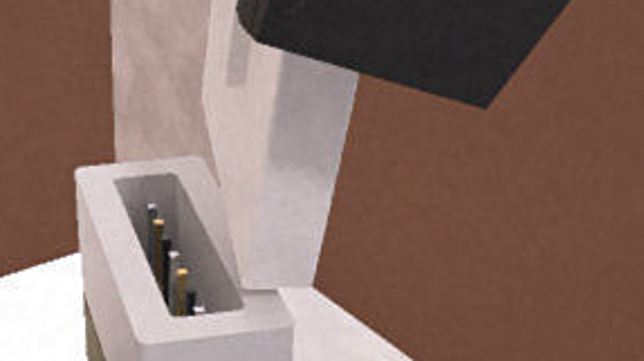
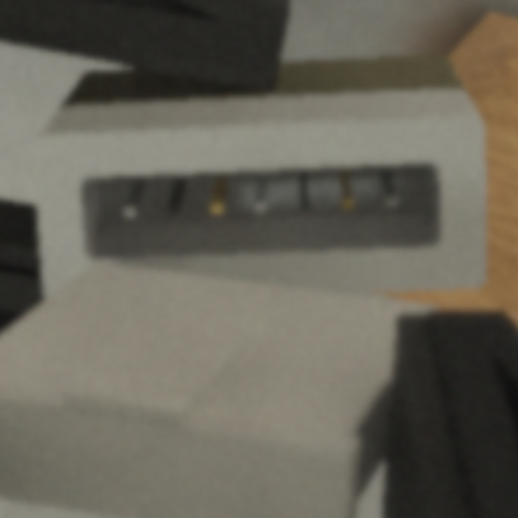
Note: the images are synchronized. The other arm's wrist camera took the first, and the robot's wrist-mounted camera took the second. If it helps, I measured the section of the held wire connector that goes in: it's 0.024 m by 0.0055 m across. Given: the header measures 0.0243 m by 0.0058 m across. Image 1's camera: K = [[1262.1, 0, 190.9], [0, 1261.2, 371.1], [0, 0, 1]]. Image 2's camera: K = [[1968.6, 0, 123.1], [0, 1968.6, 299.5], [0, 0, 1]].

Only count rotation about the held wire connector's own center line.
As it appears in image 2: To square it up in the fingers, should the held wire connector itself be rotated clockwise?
no

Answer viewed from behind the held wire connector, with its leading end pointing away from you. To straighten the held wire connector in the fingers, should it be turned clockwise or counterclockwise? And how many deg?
counterclockwise, 2°
